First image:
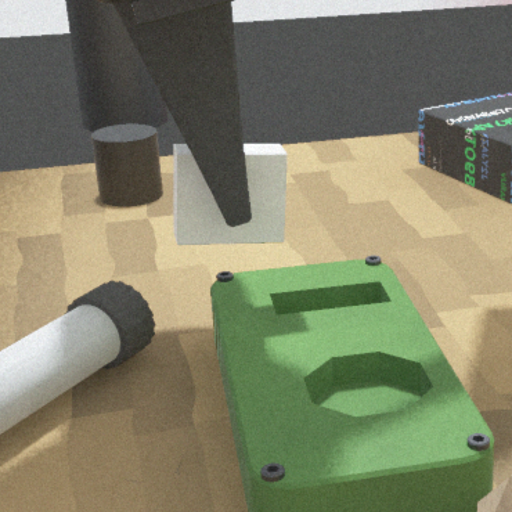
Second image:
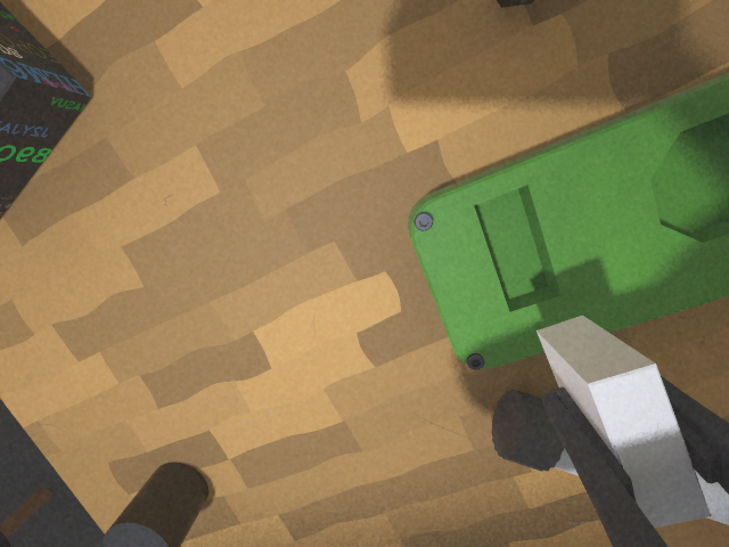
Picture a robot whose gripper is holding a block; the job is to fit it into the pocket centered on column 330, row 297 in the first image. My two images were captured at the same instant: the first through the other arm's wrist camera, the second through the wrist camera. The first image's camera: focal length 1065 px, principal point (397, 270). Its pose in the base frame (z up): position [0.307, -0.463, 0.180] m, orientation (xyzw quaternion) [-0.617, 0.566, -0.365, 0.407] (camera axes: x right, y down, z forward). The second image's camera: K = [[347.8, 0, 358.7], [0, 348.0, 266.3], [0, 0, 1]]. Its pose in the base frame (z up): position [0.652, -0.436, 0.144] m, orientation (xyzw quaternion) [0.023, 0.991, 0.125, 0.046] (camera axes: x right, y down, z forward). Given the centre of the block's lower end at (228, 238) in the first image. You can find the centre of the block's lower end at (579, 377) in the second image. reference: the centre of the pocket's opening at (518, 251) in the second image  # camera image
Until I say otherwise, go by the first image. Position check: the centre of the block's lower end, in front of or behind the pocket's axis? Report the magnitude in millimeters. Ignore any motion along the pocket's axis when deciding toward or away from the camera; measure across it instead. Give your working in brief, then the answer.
The first image: leading end at (228, 238), pocket at (330, 297)
The second image: leading end at (579, 377), pocket at (518, 251)
Let g be the gap along the axis, d the offset away from the first image's camera, and s the offset to the right in the first image
s ≈ -30.4 mm
In the first image it looks 19.5 mm out along the axis: 0.91 g + 0.42 d + 0.02 s = 19.5
In the second image it looks 30.6 mm out along the axis: 0.39 g - 0.65 d - 0.65 s = 30.6
Solving: g = 23.3 mm, d = -2.7 mm
Answer: in front, 2.7 mm

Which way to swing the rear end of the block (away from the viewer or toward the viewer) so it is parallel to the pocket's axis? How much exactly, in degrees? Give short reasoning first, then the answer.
Leading end at (228, 238)
10 mm back along its center line: (229, 207)
If it were straight, that would be at (226, 207)
The difference has a component of 0.5 px away from the viewer
At about 1.14 px/mm, that's 0.5 / 1.14 = 0.4 mm
Its rear end leans asin(0.4 / 10) = 2° that way, so its leading end points toward the viewer
Answer: toward, 2 degrees

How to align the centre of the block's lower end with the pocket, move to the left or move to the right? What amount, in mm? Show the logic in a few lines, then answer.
Leading end at (228, 238), pocket at (330, 297)
Gap along the axis ≈ 23.4 mm
Pushed straight in, it lands at (234, 307)
Its miss has a component of 96.0 px to the left
Scale that way ≈ 3.16 px/mm
Offset = 96.0 / 3.16 = 30.4 mm
Answer: right, 30.4 mm

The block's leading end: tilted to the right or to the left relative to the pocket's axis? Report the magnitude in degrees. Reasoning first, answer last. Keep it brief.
Leading end at (228, 238)
10 mm back along its center line: (229, 207)
If it were straight, that would be at (226, 207)
The difference has a component of 3.0 px to the right
At about 3.33 px/mm, that's 3.0 / 3.33 = 0.9 mm
Its rear end leans asin(0.9 / 10) = 5° that way, so its leading end points to the left
Answer: left, 5 degrees

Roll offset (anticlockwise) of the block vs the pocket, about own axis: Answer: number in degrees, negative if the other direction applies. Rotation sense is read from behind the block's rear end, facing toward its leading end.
2
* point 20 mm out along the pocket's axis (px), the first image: (327, 239)
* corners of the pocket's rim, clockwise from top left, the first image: (269, 293), (380, 281), (391, 301), (276, 315)
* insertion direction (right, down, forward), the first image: [0.01, 0.92, 0.40]
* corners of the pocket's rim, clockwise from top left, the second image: (474, 205), (528, 184), (561, 295), (509, 312)
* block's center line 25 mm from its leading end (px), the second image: (640, 440)
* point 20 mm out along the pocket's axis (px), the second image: (546, 267)
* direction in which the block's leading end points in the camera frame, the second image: [0.15, -0.18, 0.97]
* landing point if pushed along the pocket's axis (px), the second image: (542, 337)
